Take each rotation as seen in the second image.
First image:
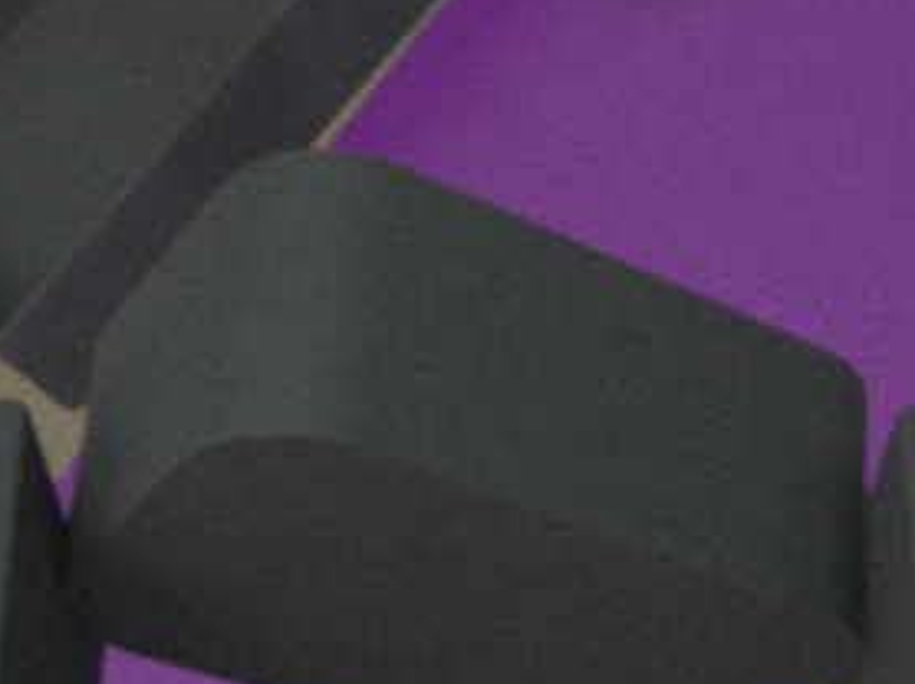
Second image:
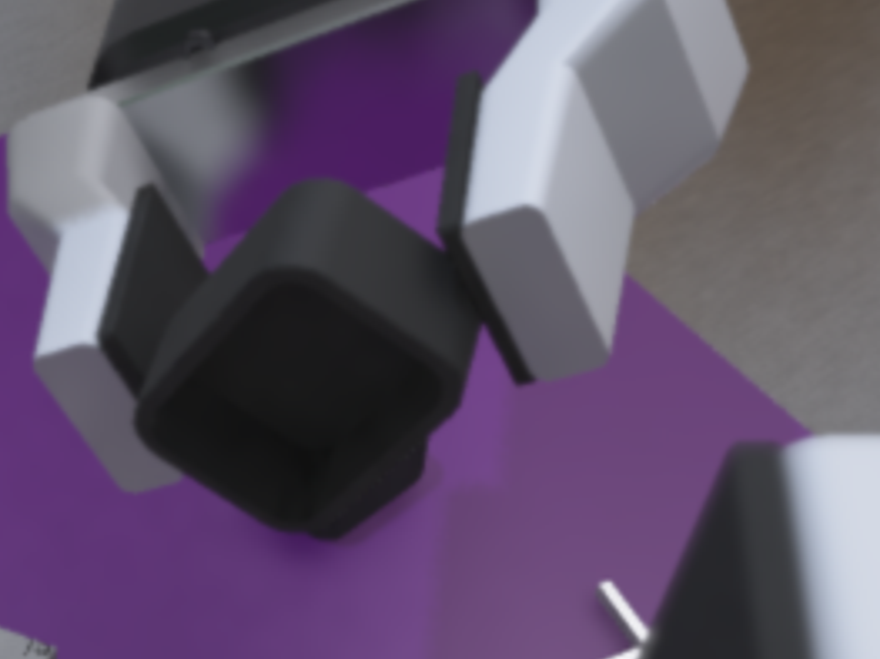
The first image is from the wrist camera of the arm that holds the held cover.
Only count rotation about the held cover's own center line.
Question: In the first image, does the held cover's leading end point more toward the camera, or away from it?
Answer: Away
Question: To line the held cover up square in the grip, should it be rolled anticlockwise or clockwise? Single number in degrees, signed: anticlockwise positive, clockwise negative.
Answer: -30
